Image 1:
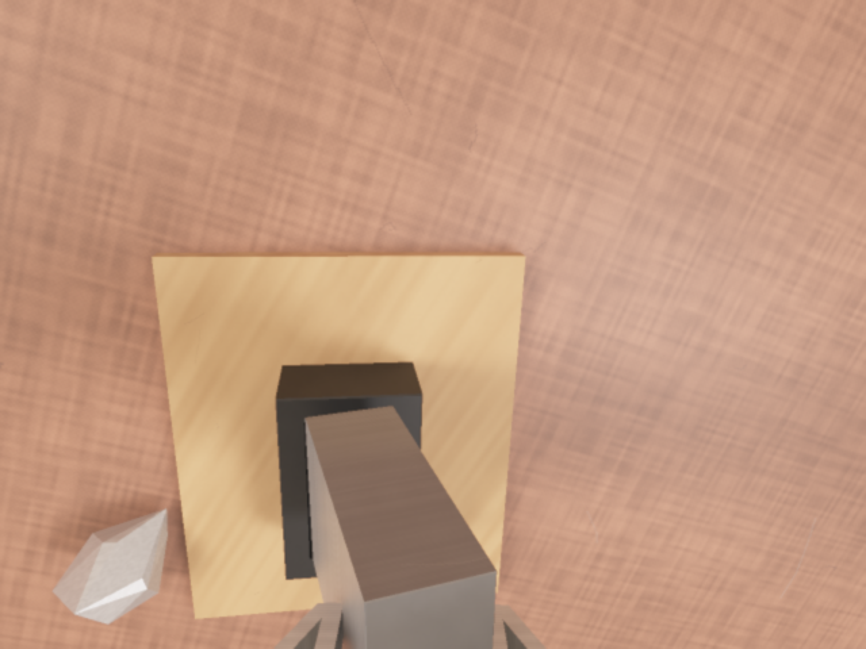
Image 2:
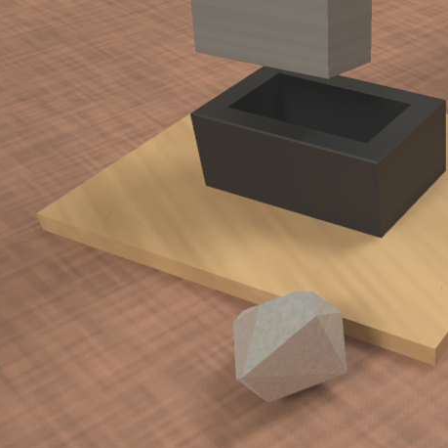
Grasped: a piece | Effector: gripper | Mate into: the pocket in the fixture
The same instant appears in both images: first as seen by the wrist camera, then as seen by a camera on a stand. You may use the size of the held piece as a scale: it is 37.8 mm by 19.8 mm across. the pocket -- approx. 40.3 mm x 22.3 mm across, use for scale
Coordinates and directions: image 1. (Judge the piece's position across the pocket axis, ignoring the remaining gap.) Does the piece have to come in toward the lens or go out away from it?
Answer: out
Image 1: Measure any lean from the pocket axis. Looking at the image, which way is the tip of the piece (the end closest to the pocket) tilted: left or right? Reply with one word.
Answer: left
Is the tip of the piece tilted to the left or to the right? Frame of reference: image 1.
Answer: The tip is tilted to the left.
